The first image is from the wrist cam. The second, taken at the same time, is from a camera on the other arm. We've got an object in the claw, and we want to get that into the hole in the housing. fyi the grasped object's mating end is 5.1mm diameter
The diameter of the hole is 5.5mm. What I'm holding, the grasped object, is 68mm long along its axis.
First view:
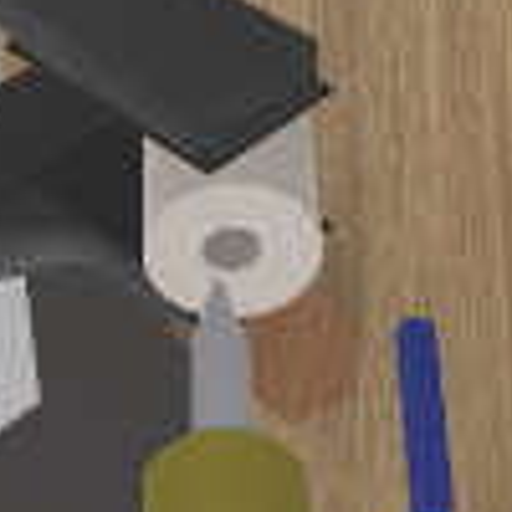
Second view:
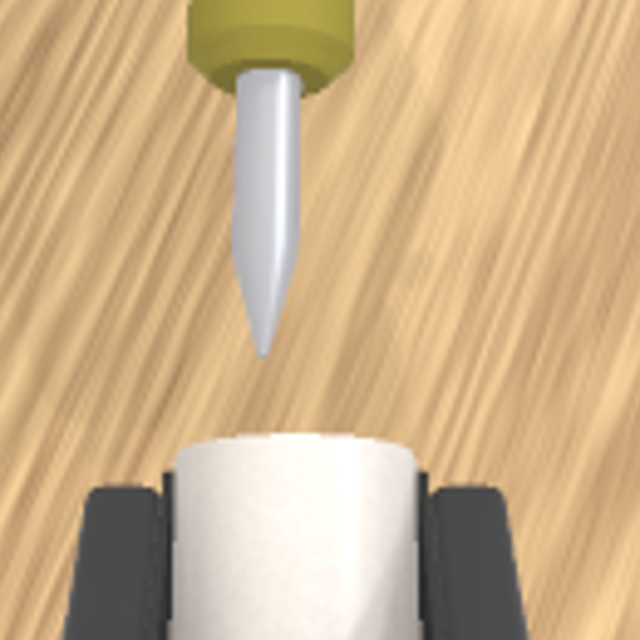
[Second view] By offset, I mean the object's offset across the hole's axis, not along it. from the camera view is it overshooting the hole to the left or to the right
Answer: to the left

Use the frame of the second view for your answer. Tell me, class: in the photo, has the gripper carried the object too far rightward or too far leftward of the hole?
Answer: It has carried it too far leftward.

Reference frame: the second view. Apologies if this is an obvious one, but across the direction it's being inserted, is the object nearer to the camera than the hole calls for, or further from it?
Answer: nearer

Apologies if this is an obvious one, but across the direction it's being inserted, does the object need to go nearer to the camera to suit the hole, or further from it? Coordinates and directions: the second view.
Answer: further
